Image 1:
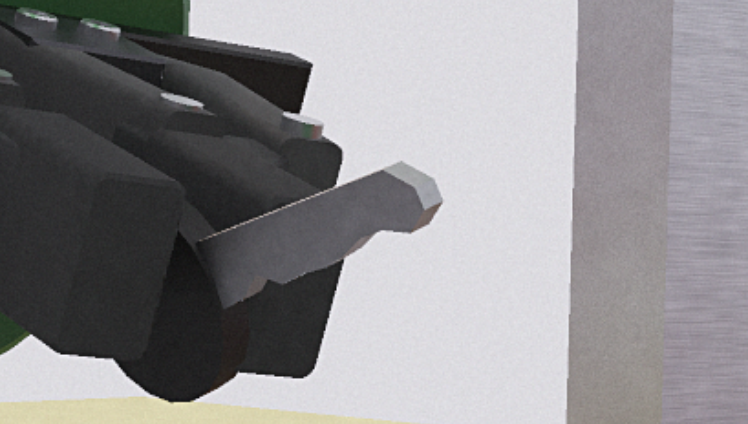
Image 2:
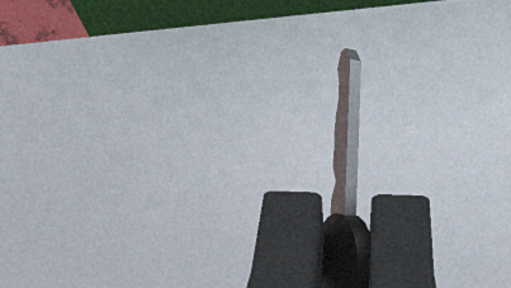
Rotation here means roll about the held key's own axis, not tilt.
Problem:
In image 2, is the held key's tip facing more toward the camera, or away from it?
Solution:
away
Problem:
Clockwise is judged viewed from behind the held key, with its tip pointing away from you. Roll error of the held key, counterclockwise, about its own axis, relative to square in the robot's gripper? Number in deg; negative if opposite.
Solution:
-26
